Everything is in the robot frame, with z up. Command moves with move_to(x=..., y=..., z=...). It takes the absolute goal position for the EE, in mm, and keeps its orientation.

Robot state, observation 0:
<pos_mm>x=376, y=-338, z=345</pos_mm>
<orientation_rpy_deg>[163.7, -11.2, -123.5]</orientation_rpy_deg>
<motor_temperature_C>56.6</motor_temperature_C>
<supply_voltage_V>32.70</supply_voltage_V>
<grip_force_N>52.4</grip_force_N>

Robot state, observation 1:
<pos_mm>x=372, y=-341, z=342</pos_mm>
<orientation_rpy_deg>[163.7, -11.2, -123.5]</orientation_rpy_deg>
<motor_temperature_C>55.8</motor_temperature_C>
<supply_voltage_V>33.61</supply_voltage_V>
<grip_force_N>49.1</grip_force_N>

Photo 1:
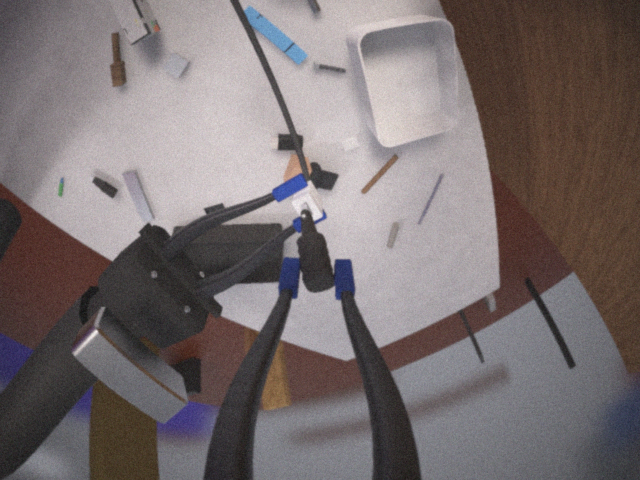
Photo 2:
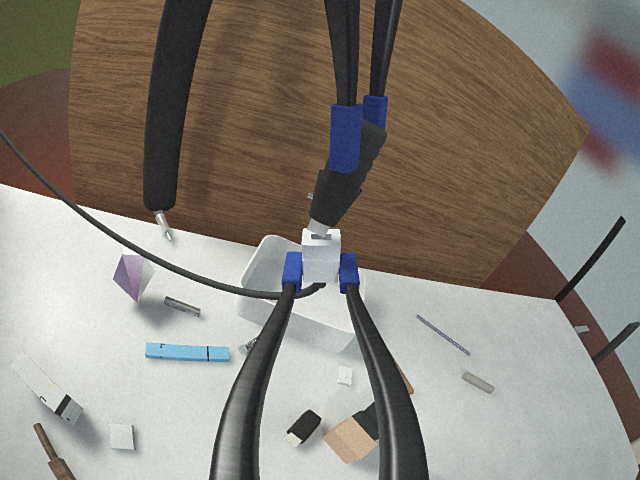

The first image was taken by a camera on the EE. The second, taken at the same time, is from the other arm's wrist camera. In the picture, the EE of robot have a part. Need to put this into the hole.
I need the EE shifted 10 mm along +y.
move_to(x=372, y=-331, z=342)
